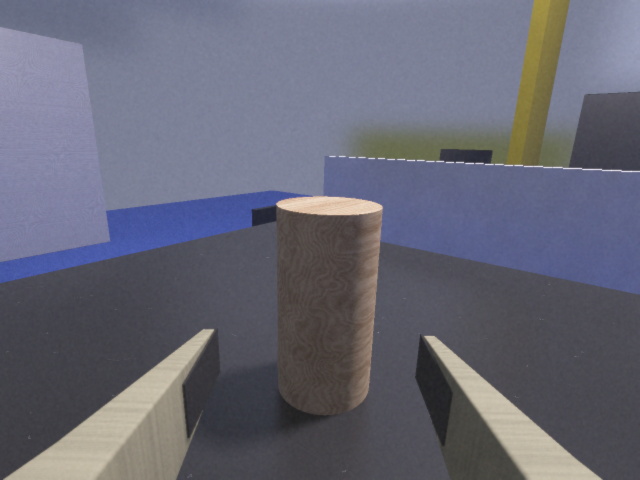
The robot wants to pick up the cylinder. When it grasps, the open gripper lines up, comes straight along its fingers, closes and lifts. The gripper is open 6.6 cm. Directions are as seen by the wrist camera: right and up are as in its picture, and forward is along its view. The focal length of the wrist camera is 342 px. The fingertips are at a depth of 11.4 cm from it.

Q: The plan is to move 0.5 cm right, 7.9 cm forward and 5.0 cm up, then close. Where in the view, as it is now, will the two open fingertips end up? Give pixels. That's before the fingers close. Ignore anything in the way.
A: (269, 216) and (386, 219)

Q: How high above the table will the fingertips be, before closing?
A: 11.3 cm

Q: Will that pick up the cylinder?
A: Yes
